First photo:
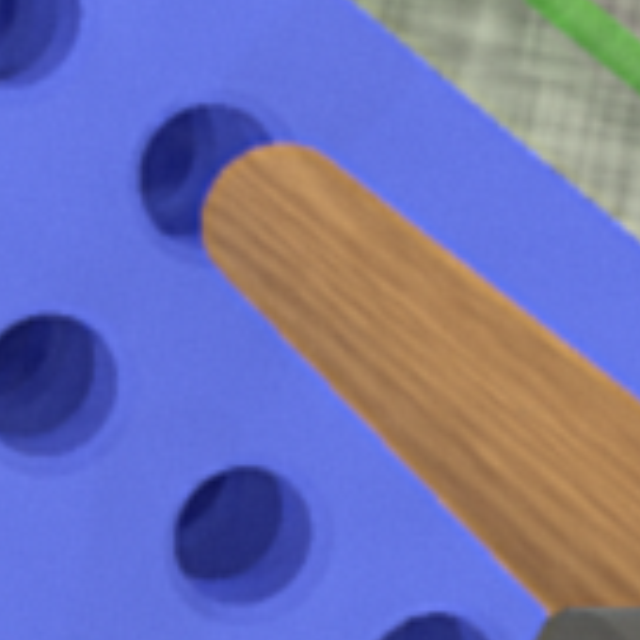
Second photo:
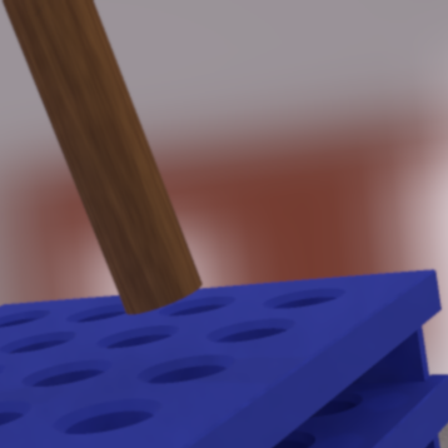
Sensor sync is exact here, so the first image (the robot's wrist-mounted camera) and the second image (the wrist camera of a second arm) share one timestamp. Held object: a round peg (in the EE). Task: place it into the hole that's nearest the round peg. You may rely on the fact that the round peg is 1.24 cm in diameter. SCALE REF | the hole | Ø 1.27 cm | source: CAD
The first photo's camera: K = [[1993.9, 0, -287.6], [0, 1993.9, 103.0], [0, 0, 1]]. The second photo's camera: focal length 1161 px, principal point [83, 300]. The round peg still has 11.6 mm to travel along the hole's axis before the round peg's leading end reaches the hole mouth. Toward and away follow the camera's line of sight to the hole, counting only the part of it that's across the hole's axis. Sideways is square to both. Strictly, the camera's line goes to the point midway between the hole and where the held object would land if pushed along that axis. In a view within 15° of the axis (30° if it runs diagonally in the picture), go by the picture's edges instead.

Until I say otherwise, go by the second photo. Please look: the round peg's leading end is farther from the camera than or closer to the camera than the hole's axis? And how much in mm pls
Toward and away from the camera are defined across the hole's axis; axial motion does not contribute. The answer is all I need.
Closer, 1 mm
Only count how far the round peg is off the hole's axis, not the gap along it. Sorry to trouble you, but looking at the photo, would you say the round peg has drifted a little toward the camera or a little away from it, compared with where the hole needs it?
toward
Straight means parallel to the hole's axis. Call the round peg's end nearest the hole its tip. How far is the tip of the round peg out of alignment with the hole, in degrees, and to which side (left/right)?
10.6 degrees, right
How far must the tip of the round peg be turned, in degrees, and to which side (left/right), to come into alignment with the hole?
10.6 degrees, left
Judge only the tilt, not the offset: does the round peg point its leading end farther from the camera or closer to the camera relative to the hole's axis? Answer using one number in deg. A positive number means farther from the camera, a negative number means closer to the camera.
1.2
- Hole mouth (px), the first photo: [215, 178]
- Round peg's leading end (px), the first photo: [276, 217]
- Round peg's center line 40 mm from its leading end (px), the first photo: [528, 444]
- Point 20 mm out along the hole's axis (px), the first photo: [311, 216]
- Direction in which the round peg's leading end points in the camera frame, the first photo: [-0.11, -0.29, 0.95]
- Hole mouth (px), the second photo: [186, 368]
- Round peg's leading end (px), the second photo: [164, 298]
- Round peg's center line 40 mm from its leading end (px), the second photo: [65, 47]
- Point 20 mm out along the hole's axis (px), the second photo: [162, 241]
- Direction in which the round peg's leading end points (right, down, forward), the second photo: [0.37, 0.91, 0.16]
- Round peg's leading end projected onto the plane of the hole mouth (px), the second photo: [177, 371]
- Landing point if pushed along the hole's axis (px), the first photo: [223, 195]
